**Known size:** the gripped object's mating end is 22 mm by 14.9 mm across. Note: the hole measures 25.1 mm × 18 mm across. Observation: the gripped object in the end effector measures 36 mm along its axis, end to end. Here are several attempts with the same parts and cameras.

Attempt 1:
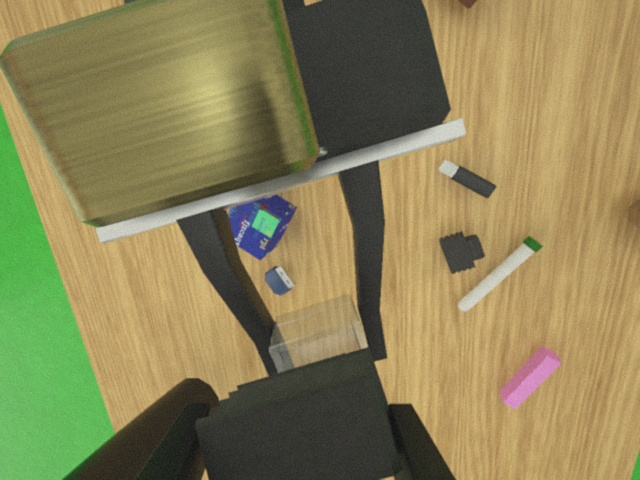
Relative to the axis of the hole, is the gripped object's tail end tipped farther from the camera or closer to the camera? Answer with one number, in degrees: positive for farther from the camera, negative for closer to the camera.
-20
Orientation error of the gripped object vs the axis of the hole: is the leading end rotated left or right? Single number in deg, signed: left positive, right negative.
-9
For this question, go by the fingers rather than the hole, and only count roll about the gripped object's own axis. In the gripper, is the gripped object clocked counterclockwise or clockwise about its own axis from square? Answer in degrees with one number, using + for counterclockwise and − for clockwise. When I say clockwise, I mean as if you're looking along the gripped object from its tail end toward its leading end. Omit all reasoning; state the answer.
+18
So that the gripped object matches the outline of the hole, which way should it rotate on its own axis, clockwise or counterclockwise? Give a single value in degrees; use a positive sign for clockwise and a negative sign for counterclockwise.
0
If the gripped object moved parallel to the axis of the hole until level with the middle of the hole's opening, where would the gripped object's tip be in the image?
[317, 363]

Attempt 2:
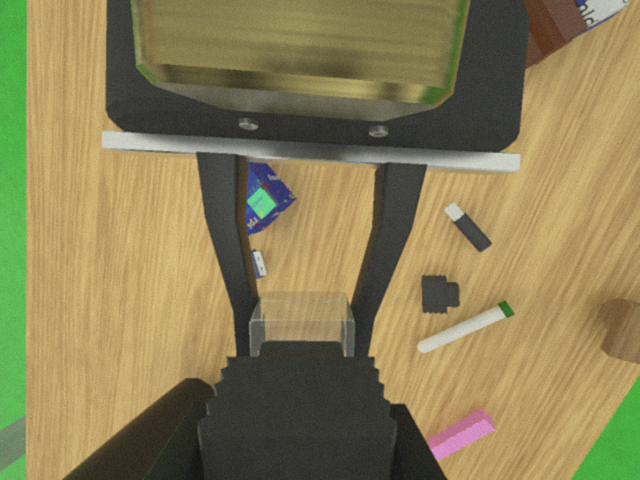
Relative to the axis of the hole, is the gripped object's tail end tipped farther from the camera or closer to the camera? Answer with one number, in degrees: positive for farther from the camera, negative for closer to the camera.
0
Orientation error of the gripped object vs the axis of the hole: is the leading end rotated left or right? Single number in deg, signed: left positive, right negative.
0
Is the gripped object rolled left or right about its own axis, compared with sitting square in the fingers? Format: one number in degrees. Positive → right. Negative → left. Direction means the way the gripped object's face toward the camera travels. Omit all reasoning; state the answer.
0
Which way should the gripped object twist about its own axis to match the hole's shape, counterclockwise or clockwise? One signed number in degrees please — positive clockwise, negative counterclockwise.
0
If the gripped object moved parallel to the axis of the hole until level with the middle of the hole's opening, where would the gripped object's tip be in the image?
[302, 356]

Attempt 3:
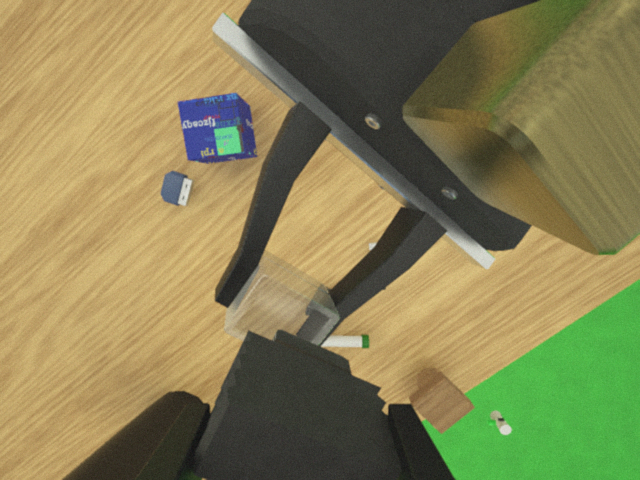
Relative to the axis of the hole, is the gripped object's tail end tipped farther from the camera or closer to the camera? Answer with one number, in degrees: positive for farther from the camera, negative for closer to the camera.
-9
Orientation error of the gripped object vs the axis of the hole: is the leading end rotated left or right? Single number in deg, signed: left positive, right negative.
-9
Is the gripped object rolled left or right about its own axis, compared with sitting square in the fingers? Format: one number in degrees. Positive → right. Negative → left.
+26
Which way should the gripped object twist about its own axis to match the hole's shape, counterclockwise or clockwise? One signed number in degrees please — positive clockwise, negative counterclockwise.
+9
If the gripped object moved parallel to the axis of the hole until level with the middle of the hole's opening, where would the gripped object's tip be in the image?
[295, 332]

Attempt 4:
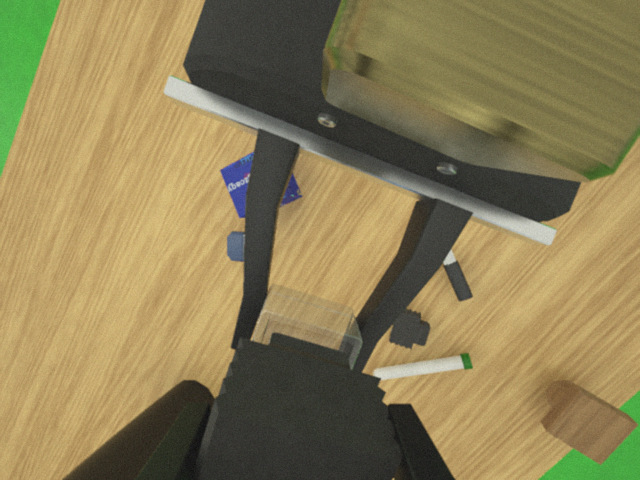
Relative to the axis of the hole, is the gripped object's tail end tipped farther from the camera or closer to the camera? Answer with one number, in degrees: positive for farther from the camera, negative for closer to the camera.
0
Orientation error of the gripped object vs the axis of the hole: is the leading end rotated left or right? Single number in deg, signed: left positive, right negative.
0
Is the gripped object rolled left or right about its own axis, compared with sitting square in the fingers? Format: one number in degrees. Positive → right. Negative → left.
+18
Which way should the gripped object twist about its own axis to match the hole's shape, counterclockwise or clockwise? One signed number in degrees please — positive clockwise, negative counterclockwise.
0
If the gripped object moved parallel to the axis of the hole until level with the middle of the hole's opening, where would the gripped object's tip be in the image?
[302, 359]

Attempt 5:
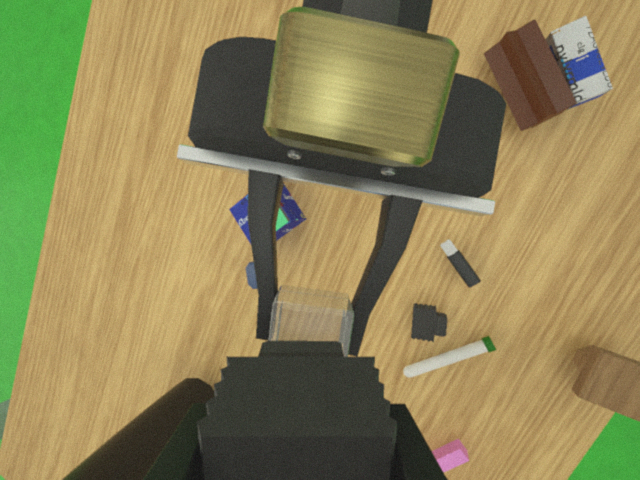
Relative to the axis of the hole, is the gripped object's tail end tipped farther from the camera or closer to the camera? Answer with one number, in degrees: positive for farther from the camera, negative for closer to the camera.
+4
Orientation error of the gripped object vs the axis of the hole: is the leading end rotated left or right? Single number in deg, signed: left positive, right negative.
+2
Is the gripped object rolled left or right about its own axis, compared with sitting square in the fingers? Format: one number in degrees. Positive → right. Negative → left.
0
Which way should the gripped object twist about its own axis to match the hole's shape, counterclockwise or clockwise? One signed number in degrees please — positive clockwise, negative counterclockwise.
+7
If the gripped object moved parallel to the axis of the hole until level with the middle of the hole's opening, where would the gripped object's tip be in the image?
[305, 322]

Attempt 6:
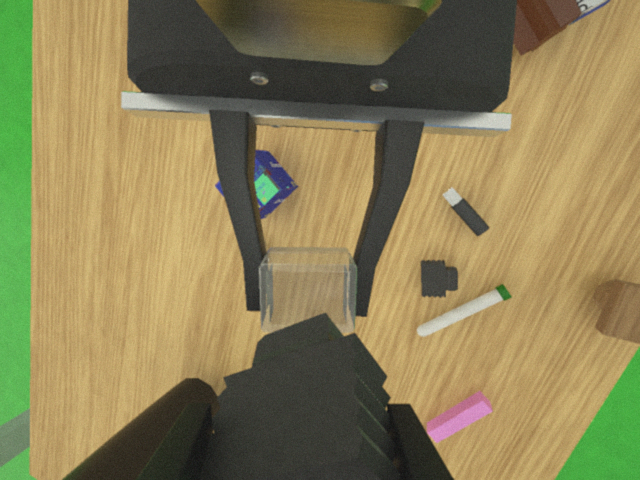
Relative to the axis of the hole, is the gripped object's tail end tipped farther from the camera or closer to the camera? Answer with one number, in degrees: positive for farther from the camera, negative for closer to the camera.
+22
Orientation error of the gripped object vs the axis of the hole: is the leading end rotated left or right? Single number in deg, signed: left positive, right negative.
-3
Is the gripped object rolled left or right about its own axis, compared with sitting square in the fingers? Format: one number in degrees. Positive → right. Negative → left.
-31
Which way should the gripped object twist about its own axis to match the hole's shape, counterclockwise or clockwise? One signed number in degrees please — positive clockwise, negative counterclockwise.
+30
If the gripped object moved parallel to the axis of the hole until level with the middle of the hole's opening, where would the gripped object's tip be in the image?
[307, 314]

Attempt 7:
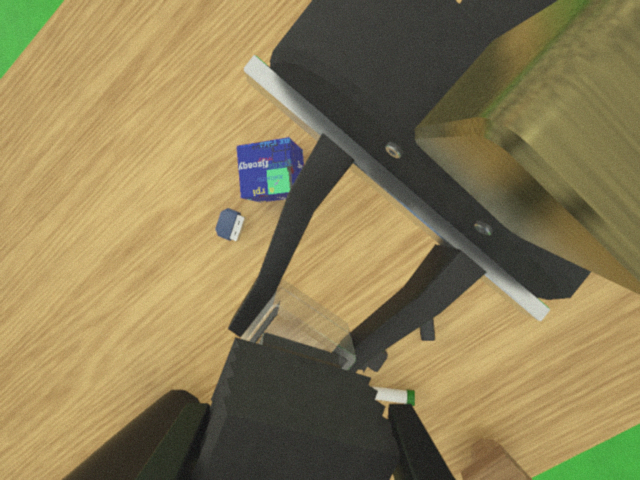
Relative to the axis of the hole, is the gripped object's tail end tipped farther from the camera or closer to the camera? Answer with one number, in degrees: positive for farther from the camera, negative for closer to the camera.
-1
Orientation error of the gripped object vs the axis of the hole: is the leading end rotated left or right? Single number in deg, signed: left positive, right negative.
+7
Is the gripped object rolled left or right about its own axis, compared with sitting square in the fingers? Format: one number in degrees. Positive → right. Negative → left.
+22
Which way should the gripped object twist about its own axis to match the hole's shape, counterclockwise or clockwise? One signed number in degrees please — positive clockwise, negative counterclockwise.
+14
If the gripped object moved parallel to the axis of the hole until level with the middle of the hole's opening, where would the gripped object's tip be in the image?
[291, 354]

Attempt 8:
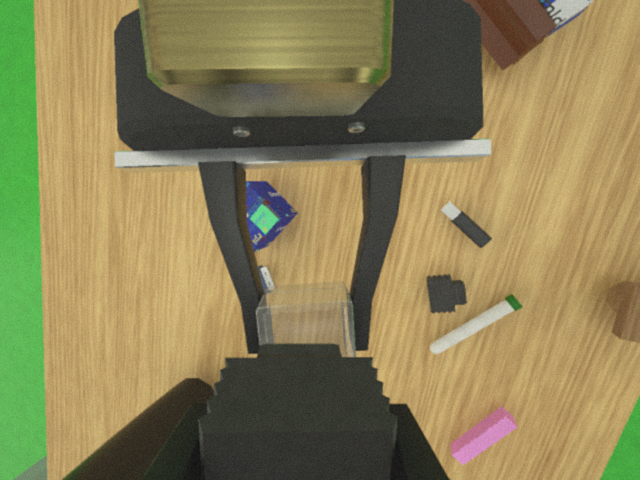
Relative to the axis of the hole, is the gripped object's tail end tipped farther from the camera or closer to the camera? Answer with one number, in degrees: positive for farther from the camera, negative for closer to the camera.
+1
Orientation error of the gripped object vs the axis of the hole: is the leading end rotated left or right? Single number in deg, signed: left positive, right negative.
+2
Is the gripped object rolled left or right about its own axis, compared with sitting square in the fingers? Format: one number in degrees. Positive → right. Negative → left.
+1
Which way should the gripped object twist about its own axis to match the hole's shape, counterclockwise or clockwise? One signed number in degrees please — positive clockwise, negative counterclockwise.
-5
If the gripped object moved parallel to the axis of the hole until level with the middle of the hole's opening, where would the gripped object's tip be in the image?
[300, 346]
